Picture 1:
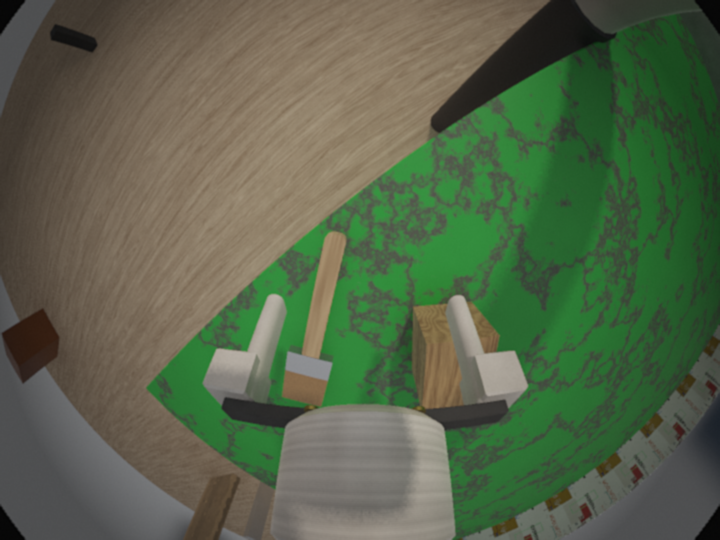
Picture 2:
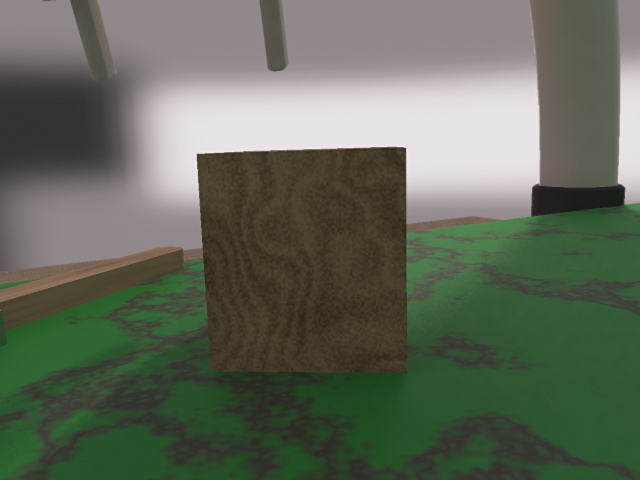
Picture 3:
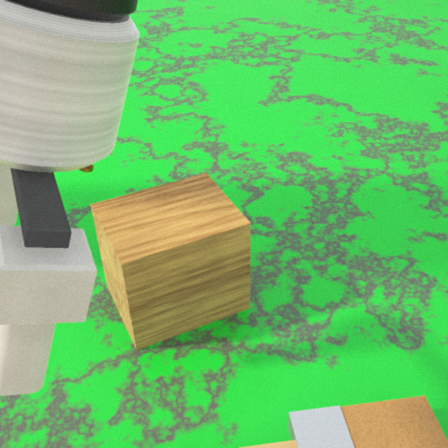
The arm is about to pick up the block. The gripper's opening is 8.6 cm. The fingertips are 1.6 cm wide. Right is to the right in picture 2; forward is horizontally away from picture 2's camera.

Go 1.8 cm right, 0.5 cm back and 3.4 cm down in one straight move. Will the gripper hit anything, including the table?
No
